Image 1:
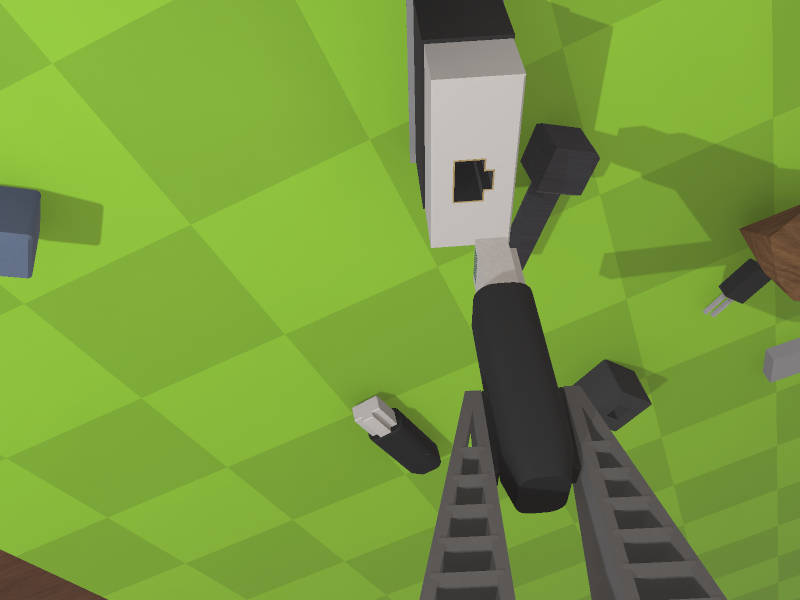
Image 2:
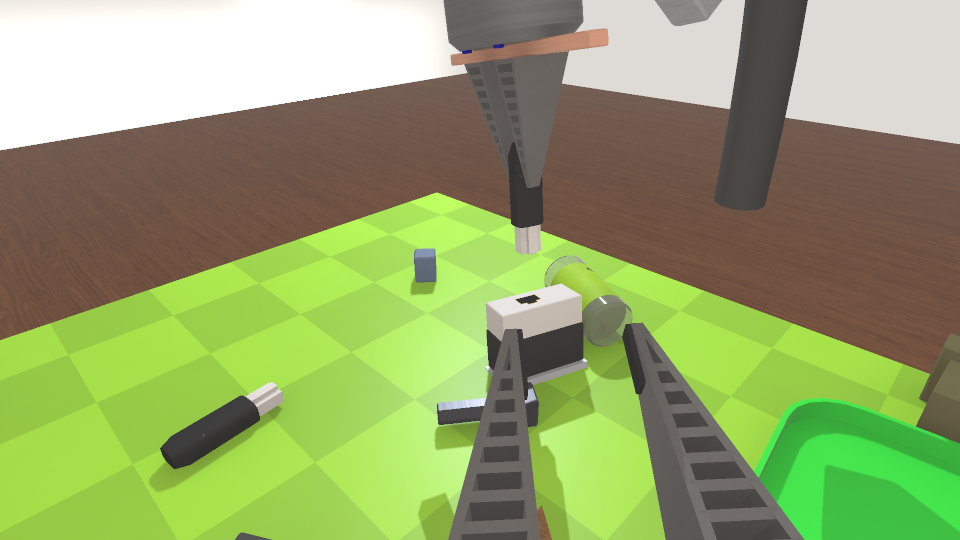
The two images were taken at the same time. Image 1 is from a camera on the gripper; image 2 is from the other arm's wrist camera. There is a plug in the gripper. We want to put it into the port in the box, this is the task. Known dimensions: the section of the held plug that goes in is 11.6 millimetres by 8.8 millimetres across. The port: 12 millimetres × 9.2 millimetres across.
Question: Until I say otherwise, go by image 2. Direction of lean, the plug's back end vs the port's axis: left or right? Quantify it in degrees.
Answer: 0°
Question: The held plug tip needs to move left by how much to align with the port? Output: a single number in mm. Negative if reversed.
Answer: +1.1
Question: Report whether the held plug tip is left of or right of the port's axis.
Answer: Right
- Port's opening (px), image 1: x=468, y=181
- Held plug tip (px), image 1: x=489, y=257
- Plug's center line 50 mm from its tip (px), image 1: x=535, y=460
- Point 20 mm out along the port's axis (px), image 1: x=481, y=236
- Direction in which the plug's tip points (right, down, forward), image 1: [-0.07, -0.72, 0.69]
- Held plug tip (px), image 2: x=528, y=251
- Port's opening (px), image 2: x=527, y=299
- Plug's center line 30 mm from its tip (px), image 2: x=526, y=195
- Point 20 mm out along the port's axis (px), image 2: x=526, y=264
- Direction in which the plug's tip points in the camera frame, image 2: [0.06, 0.93, 0.35]
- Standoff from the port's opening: 27.8 mm
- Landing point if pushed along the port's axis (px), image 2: x=530, y=299
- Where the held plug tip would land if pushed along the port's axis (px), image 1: x=471, y=177
